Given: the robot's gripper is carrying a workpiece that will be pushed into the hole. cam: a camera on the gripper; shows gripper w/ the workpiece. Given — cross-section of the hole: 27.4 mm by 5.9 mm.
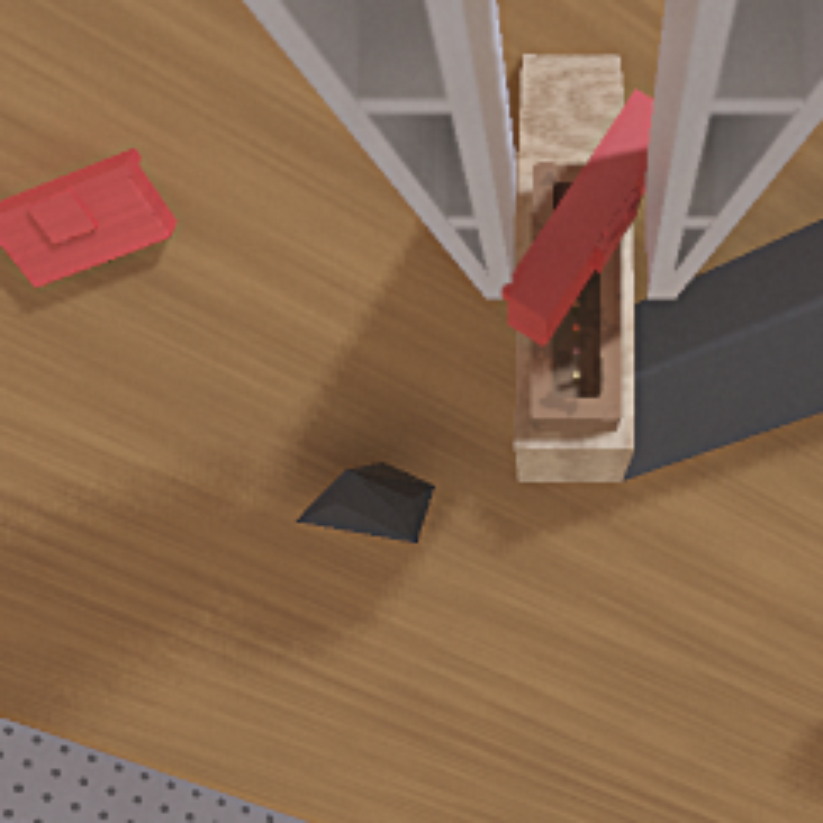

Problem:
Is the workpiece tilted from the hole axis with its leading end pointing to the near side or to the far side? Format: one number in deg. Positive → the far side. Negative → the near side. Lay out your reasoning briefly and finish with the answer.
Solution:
Leading end at (583,246)
10 mm back along its center line: (589,215)
If it were straight, that would be at (586,215)
The difference has a component of 0.0 px to the far side
At about 8.28 px/mm, that's 0.0 / 8.28 = 0.0 mm
Its back end leans asin(0.0 / 10) = 0° that way
Answer: 0
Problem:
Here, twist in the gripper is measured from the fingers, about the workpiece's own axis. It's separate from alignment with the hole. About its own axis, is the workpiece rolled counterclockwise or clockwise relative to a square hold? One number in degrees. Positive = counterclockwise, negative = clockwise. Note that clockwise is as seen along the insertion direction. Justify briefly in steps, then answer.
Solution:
Across its leading end, its midline runs from (564,234) to (602,257)
Square in the fingers, that would run from (561,245) to (606,246)
So it's rolled about 32° clockwise
Answer: -32
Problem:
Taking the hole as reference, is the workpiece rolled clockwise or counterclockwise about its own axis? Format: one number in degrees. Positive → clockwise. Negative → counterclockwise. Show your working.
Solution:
Across its leading end, its midline runs from (564,234) to (602,257)
Matched to the hole, that would run from (561,245) to (606,246)
So it's rolled about 32° clockwise
Answer: 32
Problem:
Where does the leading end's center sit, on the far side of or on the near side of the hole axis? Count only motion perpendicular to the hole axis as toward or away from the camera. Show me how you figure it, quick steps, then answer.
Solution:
Leading end at (583,246), hole at (576,288)
Gap along the axis ≈ 0.4 mm
Pushed straight in, it lands at (583,247)
Its miss has a component of 41.3 px to the far side
Scale that way ≈ 7.81 px/mm
Offset = 41.3 / 7.81 = 5.3 mm
Answer: Far side
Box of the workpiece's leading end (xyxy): [505, 148, 659, 347]
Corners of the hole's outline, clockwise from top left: (552,182), (600,182), (601,398), (551,397)
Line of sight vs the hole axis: 19 degrees
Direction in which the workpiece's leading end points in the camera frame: [-0.07, 0.19, 0.98]
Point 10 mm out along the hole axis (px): (579,260)
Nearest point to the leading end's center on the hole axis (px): (576,287)
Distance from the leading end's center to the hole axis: 5.3 mm
